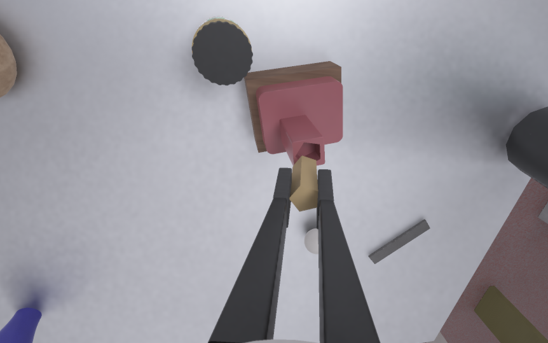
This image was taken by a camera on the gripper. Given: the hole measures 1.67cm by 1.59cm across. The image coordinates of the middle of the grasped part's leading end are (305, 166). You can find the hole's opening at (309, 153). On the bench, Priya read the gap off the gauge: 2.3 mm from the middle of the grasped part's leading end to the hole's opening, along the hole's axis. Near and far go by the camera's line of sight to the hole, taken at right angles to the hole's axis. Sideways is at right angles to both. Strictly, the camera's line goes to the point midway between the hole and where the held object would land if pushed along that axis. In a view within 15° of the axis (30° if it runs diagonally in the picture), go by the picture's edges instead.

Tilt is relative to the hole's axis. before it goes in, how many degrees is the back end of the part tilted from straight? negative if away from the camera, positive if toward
+12°
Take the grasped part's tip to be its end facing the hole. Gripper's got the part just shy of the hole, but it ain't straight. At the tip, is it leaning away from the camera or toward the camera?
Away
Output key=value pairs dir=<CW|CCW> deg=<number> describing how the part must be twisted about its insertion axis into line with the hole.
dir=CCW deg=7
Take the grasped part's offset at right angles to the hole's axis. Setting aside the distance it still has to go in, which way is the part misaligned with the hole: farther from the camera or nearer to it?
Farther
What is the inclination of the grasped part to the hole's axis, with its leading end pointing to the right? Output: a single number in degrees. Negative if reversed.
11
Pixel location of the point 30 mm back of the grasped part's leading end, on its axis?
(304, 190)
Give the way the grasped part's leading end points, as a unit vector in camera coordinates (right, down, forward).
[0.04, -0.43, 0.90]
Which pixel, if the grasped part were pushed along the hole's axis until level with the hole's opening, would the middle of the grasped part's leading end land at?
(304, 165)
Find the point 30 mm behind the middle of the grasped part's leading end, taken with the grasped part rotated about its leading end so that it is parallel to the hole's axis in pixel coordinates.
(320, 193)
